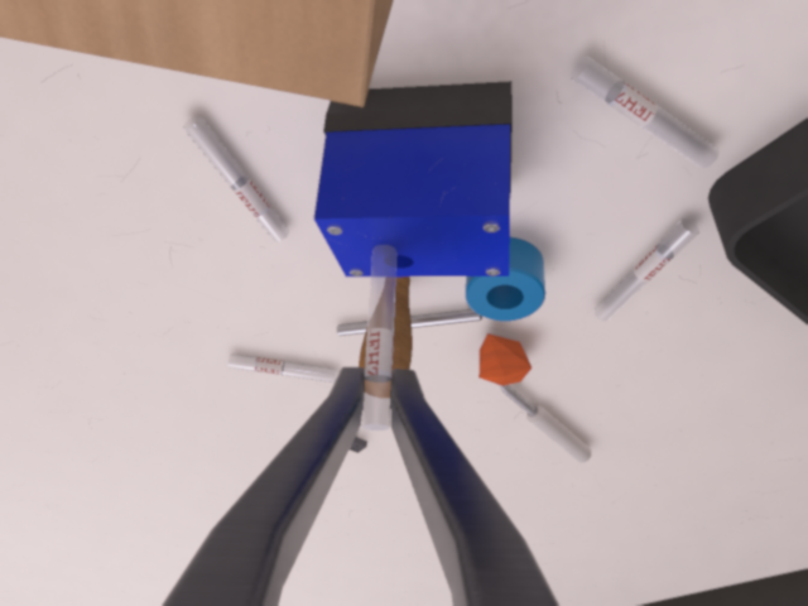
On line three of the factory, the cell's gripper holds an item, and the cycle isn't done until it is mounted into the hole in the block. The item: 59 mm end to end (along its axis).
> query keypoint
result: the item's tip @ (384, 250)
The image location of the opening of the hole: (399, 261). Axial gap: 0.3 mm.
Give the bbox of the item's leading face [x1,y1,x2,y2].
[373, 244, 395, 255]

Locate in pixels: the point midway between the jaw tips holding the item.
(377, 383)

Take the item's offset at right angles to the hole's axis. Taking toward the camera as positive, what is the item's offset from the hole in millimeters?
8.4 mm

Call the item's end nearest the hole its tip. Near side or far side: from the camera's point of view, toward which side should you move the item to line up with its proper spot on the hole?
Far side

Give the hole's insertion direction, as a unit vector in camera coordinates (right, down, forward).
[0.06, -0.92, 0.38]

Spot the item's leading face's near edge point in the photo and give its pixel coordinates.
(385, 244)

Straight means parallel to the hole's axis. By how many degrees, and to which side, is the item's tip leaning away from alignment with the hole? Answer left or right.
2 degrees, left

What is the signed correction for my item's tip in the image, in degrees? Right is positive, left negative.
2°

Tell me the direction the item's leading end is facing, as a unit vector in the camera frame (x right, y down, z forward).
[0.03, -0.91, 0.41]

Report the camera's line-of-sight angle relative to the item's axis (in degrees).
61°

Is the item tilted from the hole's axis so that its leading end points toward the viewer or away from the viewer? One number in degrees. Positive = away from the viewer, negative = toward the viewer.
+2

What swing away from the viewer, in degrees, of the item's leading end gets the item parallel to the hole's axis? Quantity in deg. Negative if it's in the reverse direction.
-2

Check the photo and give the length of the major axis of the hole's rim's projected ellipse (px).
30 px

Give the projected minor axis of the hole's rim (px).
13 px

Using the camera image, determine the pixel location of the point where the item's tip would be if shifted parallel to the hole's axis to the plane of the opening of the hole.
(384, 249)
